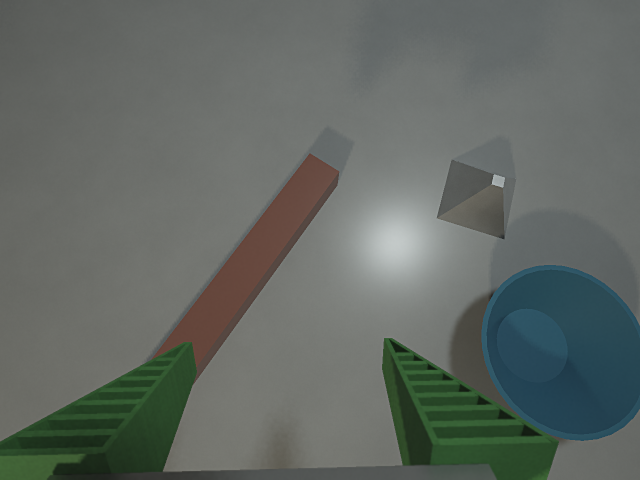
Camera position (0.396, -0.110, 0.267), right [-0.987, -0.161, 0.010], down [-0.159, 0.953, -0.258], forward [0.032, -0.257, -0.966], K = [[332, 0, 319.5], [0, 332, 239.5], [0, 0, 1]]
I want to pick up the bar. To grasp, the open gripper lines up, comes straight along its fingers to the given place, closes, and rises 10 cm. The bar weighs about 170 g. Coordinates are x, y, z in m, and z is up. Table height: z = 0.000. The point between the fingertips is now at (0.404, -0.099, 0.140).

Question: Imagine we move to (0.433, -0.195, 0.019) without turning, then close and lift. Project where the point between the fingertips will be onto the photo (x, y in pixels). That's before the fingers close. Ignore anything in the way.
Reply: (287, 211)

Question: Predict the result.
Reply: It swings in the fingers, since they grip too far from its center of mass.

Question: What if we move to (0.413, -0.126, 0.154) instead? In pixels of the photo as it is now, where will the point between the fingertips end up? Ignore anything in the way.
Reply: (275, 272)

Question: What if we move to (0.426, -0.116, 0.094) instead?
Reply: (259, 307)

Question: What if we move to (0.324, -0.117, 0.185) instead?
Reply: (619, 350)

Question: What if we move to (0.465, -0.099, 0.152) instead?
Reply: (106, 328)
